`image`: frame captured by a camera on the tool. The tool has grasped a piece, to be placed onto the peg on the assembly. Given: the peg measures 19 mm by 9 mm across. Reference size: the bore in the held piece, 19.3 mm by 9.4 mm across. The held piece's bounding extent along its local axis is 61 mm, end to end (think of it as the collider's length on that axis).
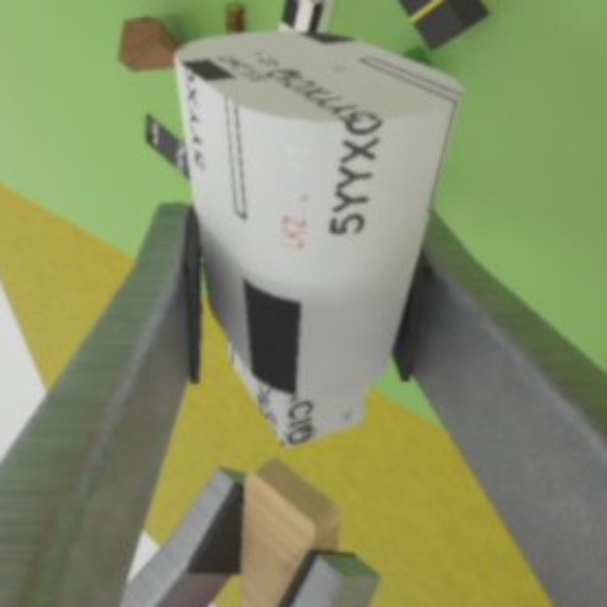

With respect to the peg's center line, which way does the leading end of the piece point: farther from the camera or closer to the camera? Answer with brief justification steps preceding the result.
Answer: Leading end at (290, 386)
50 mm back along its center line: (301, 137)
If it were straight, that would be at (310, 133)
The difference has a component of 3.9 px closer to the camera
At about 2.11 px/mm, that's 3.9 / 2.11 = 1.8 mm
Its back end leans asin(1.8 / 50) = 2° that way, so its leading end points farther from the camera
Answer: Farther
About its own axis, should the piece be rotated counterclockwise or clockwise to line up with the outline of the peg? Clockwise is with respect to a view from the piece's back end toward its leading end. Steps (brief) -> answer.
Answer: Across its leading end, its midline runs from (252, 398) to (327, 375)
Matched to the peg, that would run from (261, 408) to (317, 366)
So it's rolled about 21° clockwise
Answer: Counterclockwise
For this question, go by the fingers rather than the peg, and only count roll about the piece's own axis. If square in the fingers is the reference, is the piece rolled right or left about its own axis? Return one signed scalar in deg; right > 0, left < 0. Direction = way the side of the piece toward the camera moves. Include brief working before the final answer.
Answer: Across its leading end, its midline runs from (252, 398) to (327, 375)
Square in the fingers, that would run from (248, 386) to (332, 386)
So it's rolled about 22° right
Answer: 22
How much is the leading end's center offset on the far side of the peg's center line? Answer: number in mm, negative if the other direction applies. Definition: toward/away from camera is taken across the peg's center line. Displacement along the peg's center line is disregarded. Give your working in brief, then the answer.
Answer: Leading end at (290, 386), peg at (293, 488)
Gap along the axis ≈ 28.6 mm
Pushed straight on, it lands at (281, 497)
Its miss has a component of 11.0 px closer to the camera
Scale that way ≈ 4.02 px/mm
Offset = 11.0 / 4.02 = 2.7 mm
Answer: -2.7
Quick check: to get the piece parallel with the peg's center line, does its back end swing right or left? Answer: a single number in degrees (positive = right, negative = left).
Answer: 1
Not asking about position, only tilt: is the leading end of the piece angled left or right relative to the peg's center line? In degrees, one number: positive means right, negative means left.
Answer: 1
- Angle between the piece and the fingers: 90°
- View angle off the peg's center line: 42°
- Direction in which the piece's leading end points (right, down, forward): [0.01, 0.91, 0.42]
